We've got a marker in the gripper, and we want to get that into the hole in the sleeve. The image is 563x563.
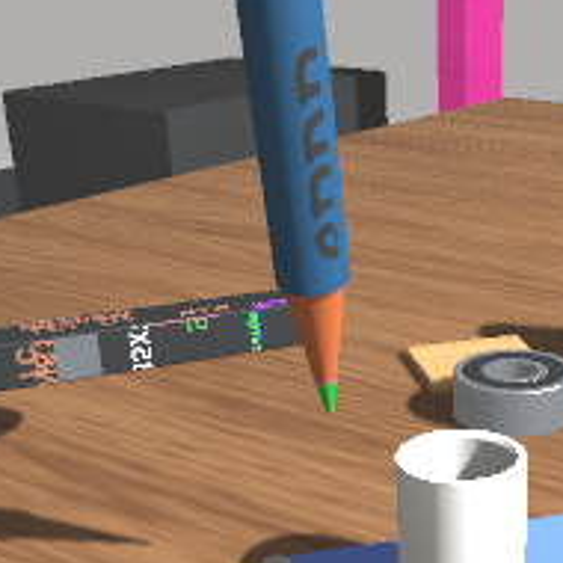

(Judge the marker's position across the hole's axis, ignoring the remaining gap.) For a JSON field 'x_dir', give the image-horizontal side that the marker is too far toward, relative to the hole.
left

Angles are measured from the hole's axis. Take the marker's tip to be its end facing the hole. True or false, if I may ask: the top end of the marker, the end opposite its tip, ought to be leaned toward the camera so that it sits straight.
False

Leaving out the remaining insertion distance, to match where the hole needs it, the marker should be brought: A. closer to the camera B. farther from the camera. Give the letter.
A

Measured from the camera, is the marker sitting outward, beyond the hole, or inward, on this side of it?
Outward

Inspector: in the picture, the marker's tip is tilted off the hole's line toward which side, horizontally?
Right

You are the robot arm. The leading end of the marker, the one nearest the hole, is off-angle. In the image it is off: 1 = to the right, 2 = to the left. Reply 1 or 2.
1

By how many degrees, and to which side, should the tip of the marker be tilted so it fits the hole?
2.7° to the left
